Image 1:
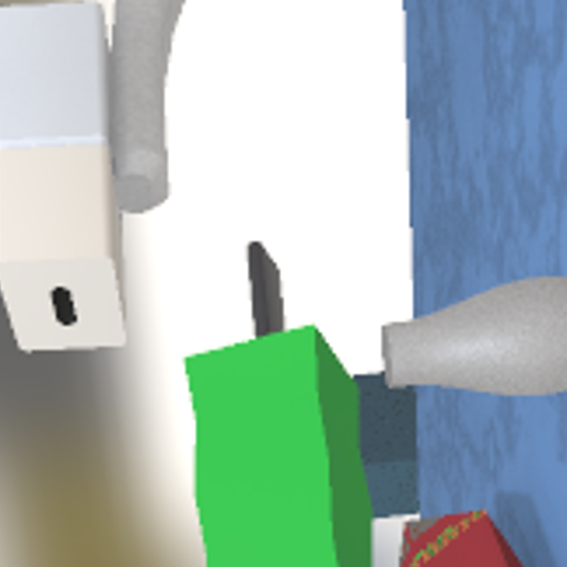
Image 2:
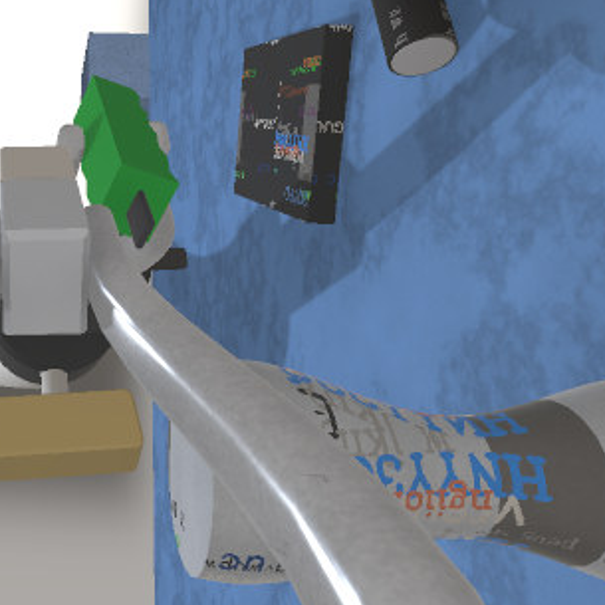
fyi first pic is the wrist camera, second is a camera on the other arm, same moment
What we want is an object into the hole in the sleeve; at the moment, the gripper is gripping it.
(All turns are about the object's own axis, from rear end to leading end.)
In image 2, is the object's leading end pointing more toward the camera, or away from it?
toward
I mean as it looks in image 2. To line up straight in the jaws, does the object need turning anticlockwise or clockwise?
anticlockwise
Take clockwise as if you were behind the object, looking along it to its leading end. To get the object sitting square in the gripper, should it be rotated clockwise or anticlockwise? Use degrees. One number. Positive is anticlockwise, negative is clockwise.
-21
